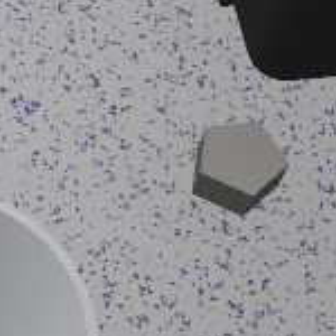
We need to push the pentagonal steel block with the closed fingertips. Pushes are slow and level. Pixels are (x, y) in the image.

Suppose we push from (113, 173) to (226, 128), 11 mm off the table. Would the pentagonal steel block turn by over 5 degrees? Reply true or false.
true
